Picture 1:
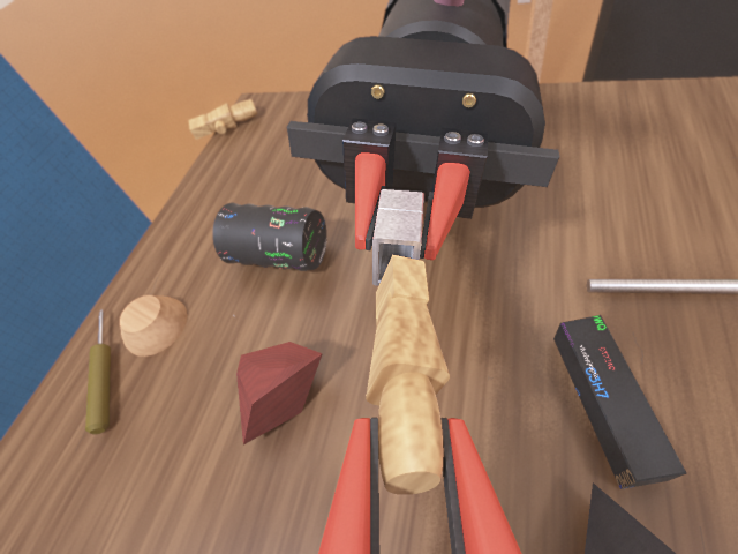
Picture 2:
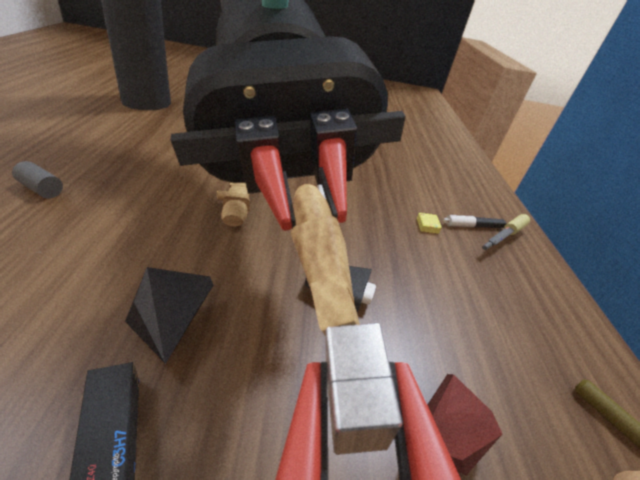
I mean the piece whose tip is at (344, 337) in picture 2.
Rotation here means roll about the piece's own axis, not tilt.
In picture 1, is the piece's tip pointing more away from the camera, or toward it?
away

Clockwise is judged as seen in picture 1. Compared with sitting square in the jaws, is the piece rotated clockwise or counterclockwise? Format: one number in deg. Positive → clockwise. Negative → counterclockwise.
15
